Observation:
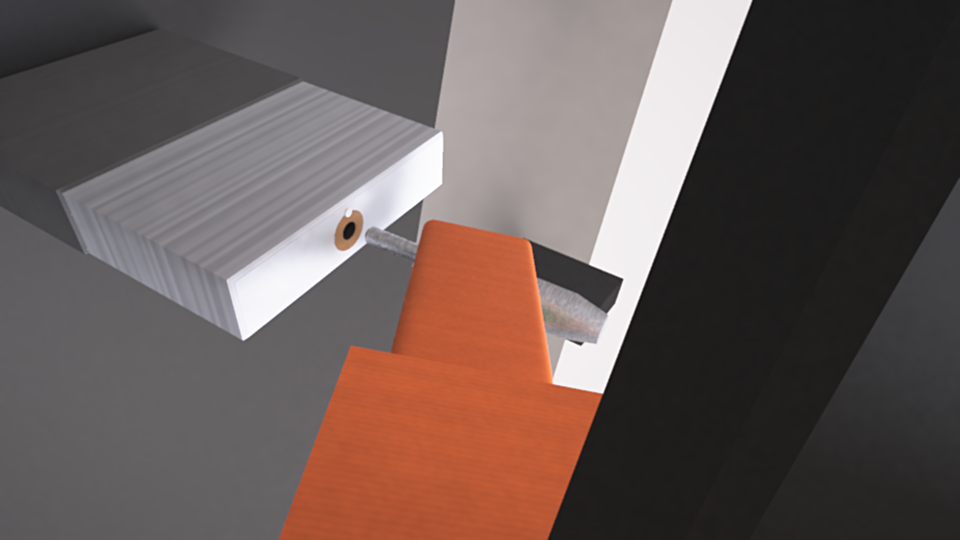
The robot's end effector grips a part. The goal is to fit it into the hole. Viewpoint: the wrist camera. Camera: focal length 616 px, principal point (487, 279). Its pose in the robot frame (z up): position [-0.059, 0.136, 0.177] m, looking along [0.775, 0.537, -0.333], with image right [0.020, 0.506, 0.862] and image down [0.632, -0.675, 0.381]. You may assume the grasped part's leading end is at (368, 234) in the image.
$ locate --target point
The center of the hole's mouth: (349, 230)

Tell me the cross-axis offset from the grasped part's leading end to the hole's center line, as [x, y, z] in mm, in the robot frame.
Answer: [-0.9, -1.8, 0.0]

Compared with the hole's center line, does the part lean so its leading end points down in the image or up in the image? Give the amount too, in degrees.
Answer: Down, 2 deg

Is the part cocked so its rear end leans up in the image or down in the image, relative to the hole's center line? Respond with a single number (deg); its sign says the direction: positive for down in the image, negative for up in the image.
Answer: -2

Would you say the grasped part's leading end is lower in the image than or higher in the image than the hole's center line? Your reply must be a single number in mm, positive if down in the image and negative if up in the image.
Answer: -1.0

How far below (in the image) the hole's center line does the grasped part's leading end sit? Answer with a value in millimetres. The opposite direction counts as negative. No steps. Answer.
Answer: -1.0

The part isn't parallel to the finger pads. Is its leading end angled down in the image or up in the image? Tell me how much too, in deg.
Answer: 0 deg

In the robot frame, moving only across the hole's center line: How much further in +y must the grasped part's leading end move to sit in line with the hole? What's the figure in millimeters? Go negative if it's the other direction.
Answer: -1.8

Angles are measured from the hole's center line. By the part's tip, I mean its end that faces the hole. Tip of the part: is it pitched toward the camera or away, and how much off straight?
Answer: Toward, 4°

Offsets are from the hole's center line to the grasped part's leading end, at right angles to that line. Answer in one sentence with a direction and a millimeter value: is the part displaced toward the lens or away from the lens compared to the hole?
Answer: It is displaced 1.7 mm away from the lens.

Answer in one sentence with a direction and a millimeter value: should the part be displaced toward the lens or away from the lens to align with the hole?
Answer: It should be displaced 1.7 mm toward the lens.

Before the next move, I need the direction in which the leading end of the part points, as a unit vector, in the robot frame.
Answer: [-0.03, -0.06, -1.00]

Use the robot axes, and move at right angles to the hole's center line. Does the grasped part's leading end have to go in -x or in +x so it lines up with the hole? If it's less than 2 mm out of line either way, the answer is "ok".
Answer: ok

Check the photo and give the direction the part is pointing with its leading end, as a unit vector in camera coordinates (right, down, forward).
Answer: [-0.89, -0.36, 0.27]

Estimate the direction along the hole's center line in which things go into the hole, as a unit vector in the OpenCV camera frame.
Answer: [-0.86, -0.38, 0.33]

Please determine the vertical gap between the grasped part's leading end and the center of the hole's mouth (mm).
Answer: 3.7 mm

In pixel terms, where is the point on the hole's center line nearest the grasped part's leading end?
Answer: (362, 236)

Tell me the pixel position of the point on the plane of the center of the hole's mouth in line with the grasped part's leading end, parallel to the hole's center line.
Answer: (355, 228)
